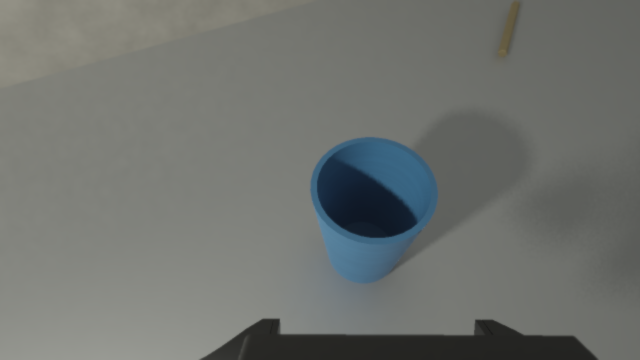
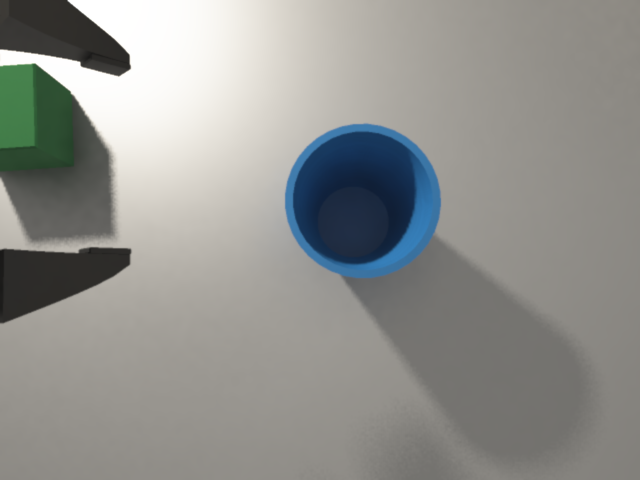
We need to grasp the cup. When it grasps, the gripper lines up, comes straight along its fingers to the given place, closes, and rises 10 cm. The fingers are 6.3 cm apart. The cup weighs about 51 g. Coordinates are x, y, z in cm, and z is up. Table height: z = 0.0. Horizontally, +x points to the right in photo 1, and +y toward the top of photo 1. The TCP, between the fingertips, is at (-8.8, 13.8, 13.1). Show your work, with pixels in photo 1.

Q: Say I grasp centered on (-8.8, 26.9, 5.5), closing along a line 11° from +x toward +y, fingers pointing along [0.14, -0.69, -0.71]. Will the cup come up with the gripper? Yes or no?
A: Open fingertips: (301, 159) and (396, 144)
Their height above the table: 5.5 cm
Way in: clear.
Between the pads: nothing. They close 1.5 cm to the side of it.
Answer: No
